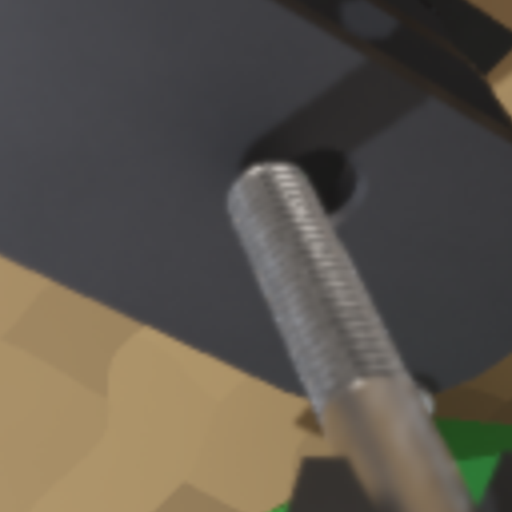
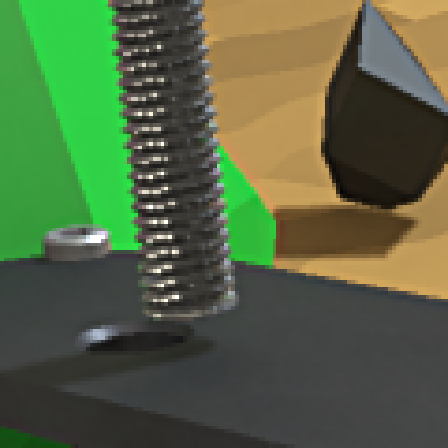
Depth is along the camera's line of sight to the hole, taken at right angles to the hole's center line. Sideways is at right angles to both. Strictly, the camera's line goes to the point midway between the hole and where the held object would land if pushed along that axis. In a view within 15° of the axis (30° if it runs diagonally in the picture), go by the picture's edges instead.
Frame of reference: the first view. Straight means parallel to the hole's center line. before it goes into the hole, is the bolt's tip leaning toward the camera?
yes
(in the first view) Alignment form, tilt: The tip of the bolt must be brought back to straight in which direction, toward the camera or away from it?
The tip must be brought back 2° away from the camera.
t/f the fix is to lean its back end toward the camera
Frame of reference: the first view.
true
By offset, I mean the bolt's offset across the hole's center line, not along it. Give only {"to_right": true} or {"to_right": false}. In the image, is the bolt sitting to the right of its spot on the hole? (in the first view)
{"to_right": false}
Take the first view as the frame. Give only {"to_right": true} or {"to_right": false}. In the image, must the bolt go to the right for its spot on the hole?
{"to_right": true}
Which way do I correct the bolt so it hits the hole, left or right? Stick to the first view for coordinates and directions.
right
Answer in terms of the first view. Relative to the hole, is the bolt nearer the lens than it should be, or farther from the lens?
Nearer
